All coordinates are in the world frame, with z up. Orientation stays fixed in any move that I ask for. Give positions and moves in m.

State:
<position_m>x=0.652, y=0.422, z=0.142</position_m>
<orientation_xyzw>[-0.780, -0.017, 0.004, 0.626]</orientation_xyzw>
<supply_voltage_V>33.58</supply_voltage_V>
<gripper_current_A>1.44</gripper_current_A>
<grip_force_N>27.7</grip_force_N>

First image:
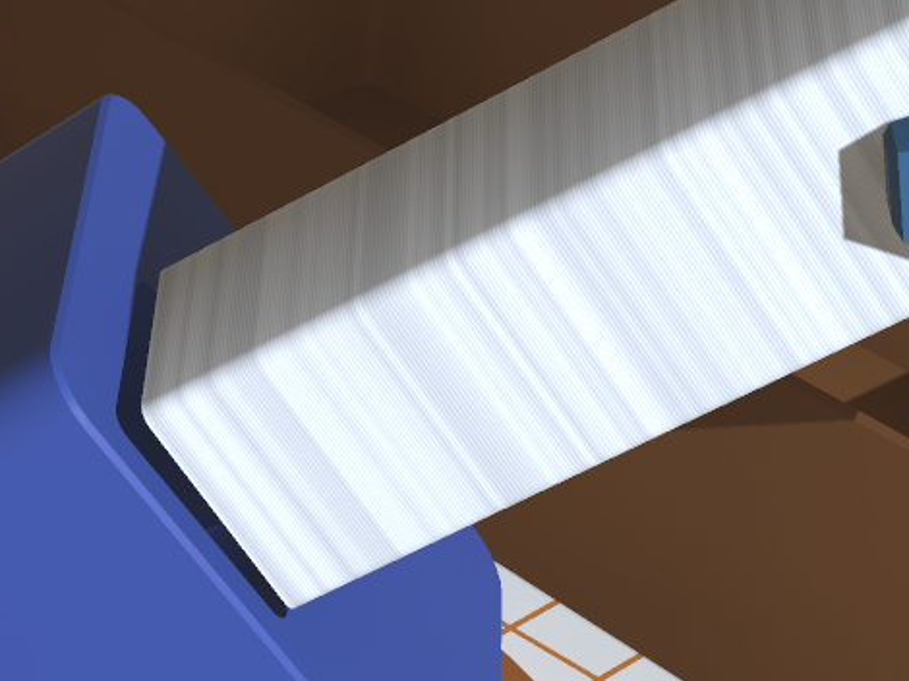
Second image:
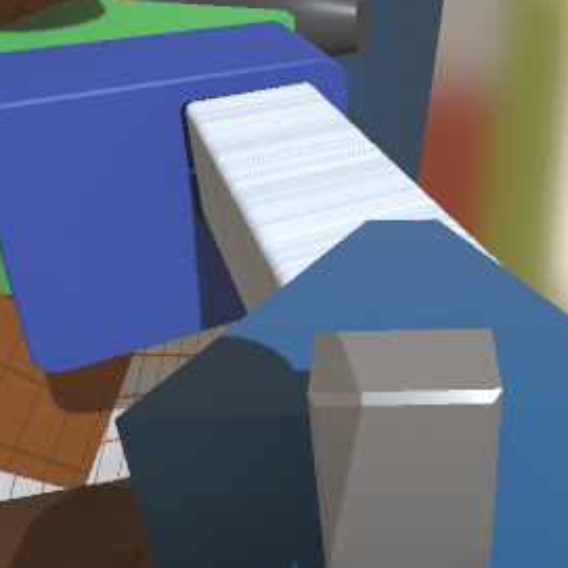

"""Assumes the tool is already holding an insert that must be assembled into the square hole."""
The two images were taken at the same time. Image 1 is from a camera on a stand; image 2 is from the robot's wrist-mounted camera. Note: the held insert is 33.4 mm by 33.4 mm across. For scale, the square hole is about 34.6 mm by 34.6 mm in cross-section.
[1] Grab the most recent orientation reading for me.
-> [-0.780, -0.017, 0.004, 0.626]
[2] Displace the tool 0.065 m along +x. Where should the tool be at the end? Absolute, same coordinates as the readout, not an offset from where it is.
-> x=0.717, y=0.422, z=0.142
